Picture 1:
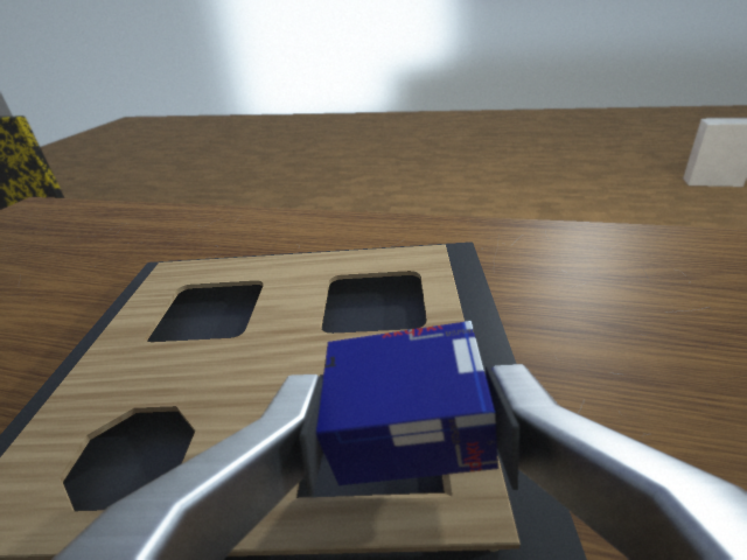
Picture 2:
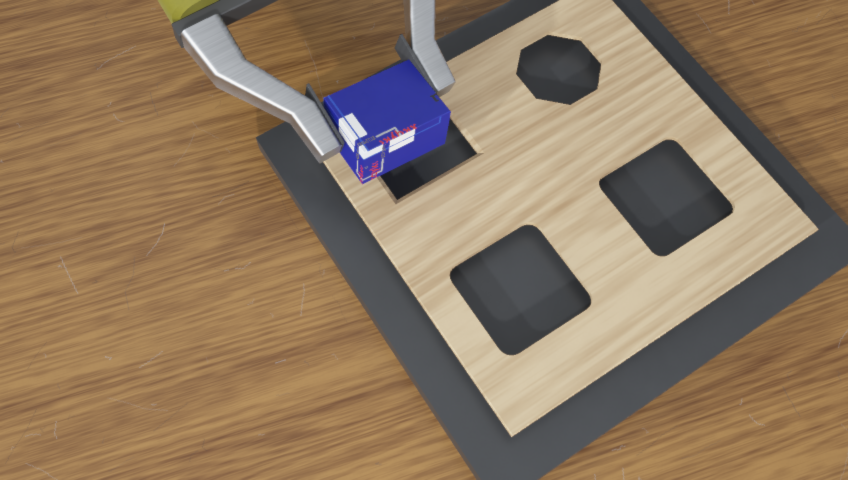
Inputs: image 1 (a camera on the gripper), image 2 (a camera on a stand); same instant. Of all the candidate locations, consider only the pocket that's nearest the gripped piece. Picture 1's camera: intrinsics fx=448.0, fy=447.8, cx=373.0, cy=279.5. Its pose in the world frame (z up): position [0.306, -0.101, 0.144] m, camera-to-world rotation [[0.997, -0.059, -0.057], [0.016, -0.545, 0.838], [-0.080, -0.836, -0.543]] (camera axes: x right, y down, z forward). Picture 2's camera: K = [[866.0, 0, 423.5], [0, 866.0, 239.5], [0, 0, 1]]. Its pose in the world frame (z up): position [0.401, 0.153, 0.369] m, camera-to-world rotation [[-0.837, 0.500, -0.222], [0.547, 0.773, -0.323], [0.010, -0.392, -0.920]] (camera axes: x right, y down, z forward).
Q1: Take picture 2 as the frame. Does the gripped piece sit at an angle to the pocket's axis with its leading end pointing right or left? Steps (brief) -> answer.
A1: Leading end at [384, 137]
20 mm back along its center line: [386, 109]
If it were straight, that would be at [383, 113]
The difference has a component of 4.0 px right
At about 2.39 px/mm, that's 4.0 / 2.39 = 1.7 mm
Its top leans asin(1.7 / 20) = 5° that way, so its leading end points left
Answer: Left
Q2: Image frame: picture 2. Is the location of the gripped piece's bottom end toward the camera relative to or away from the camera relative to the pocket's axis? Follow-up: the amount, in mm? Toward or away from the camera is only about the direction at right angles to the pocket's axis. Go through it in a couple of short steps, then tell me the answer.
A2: Picture 2: leading end at [384, 137], pocket at [418, 147]
Picture 1: leading end at [413, 426], pocket at [370, 444]
Let g be the gap along the axis, d the offset away from picture 2's camera, and s the offset to the right in picture 2
s ≈ -14.9 mm
In picture 2 it looks 4.2 mm out along the axis: 0.49 g + 0.87 d + 0.03 s = 4.2
In picture 1 it looks 2.9 mm out along the axis: 0.6 g - 0.62 d + 0.5 s = 2.9
Solving: g = 14.4 mm, d = -2.8 mm
Answer: Toward, 2.8 mm
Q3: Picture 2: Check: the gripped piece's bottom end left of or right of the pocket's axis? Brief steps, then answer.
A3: Leading end at [384, 137], pocket at [418, 147]
Gap along the axis ≈ 14.3 mm
Pushed straight in, it lands at [385, 153]
Its miss has a component of 32.6 px left
Scale that way ≈ 2.2 px/mm
Offset = 32.6 / 2.2 = 14.8 mm
Answer: Left
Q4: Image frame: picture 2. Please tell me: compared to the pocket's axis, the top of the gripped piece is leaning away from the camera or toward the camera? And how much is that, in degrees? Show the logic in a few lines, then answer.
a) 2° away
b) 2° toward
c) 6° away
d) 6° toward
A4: If it were straight, the gripped piece would be seen about 30° from end-on
It's seen about 36° from end-on
Its top leans 36 - 30 = 6° away from the camera, so its leading end points toward the camera
Answer: c
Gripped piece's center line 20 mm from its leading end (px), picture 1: [402, 381]
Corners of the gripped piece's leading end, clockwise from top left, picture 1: [346, 393], [476, 376], [498, 469], [339, 486]
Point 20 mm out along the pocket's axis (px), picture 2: [418, 125]
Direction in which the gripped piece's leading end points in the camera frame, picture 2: [-0.09, 0.48, 0.87]
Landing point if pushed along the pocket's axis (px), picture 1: [414, 457]
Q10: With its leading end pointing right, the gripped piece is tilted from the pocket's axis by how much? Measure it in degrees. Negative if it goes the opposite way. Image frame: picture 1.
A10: 7
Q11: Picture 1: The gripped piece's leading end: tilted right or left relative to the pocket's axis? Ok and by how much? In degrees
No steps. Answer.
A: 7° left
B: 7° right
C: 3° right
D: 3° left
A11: B
